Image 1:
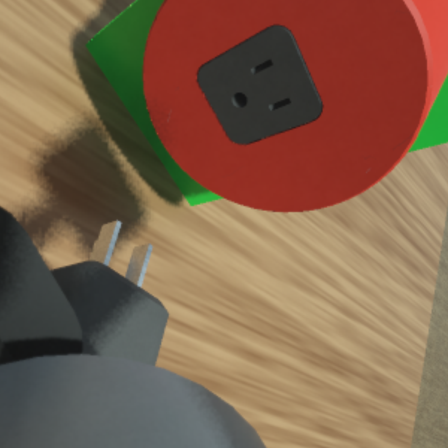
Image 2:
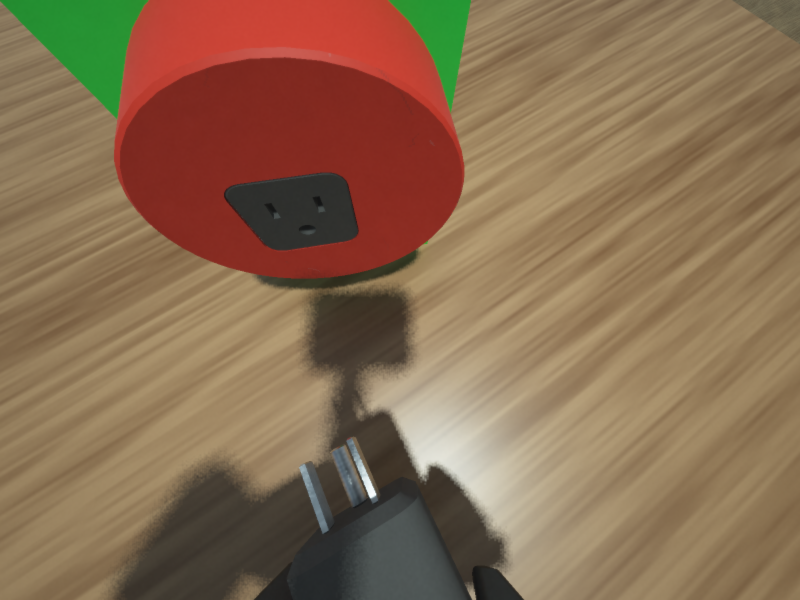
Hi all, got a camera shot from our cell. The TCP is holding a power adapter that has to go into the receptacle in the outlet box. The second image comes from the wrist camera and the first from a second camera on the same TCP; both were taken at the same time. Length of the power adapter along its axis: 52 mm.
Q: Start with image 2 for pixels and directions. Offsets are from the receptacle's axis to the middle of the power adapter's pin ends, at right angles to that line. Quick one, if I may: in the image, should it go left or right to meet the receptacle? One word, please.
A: left

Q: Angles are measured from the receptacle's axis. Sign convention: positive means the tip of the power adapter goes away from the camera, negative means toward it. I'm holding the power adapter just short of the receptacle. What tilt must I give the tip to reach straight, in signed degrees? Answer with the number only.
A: -9

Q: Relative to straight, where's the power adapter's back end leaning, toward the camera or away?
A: It's leaning toward the camera.

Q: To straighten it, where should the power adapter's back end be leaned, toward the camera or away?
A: It should be leaned away from the camera.

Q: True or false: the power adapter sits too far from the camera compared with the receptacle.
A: True

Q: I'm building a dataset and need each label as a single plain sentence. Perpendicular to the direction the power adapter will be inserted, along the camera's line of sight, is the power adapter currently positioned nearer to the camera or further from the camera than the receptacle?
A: It is positioned further from the camera.

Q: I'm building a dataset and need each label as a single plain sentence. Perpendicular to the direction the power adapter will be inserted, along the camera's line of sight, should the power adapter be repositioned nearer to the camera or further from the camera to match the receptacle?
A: It should be repositioned nearer to the camera.

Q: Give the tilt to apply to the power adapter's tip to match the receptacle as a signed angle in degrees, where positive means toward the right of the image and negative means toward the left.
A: +16°

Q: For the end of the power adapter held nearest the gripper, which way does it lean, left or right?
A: right

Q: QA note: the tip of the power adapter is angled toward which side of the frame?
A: Left
